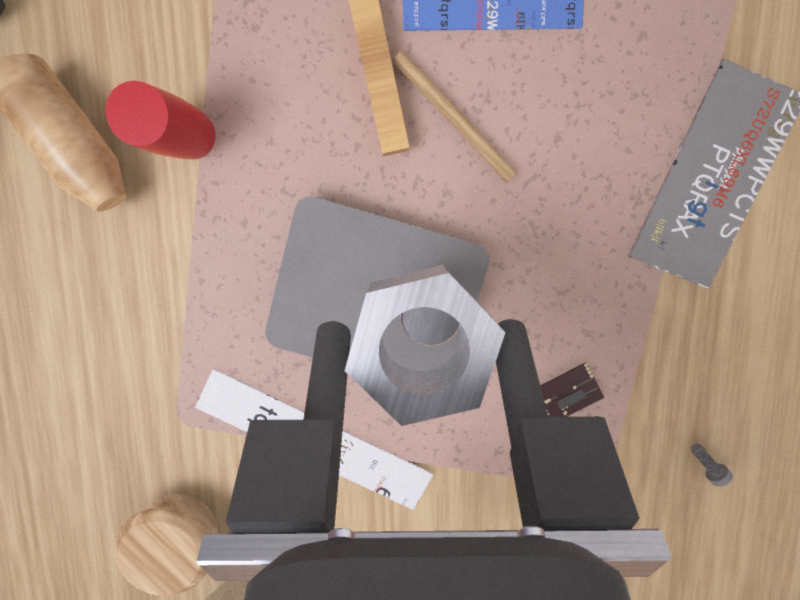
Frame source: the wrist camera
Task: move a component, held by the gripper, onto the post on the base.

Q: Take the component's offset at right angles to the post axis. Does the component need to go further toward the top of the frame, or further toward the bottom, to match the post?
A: Further toward the bottom

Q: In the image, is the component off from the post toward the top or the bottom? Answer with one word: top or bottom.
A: top

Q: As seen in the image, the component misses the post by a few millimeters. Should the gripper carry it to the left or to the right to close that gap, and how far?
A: To the right, 5 mm
